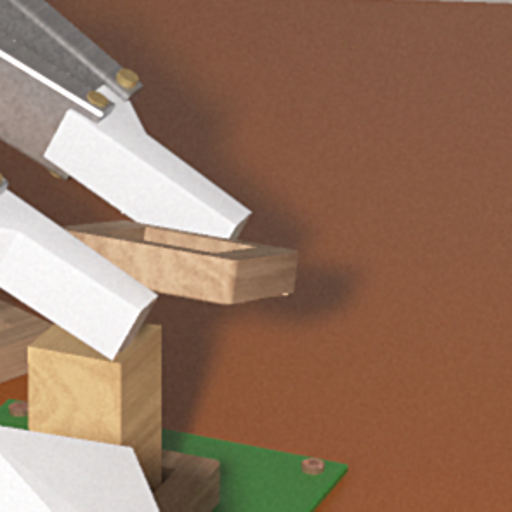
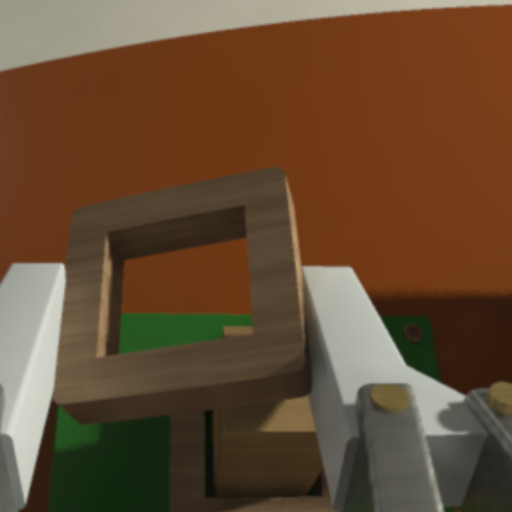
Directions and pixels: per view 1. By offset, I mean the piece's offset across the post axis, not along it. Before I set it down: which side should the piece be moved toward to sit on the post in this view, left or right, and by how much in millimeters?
Left, 14.8 millimeters
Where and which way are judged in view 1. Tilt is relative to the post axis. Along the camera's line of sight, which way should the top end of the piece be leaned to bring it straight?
Toward the camera
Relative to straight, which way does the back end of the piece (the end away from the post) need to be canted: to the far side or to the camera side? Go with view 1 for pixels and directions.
Camera side
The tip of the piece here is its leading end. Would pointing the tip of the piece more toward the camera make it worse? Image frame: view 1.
Yes
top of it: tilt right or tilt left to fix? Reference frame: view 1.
left
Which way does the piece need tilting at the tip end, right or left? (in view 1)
Right
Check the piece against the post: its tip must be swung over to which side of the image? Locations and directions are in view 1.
Right
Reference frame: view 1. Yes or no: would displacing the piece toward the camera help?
Yes
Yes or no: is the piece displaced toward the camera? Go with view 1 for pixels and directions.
No
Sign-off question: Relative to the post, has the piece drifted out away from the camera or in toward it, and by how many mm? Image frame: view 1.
Out away from the camera, 10.3 mm
